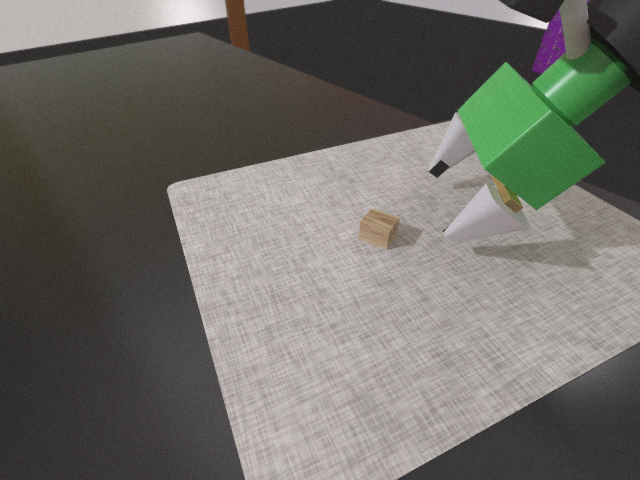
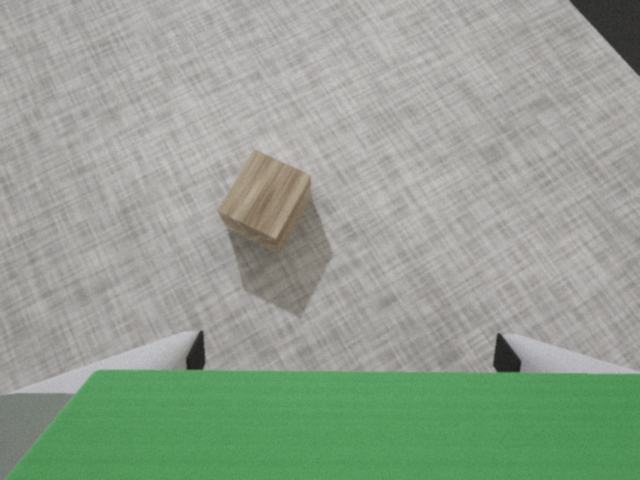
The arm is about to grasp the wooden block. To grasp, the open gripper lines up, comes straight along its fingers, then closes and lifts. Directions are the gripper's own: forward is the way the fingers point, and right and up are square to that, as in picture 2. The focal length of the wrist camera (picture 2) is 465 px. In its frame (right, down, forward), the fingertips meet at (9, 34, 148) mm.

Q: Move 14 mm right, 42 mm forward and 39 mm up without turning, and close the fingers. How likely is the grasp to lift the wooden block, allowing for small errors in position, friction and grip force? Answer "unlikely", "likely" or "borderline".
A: unlikely

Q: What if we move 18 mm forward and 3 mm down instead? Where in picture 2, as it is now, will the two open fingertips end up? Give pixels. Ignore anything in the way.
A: (217, 327) and (475, 329)
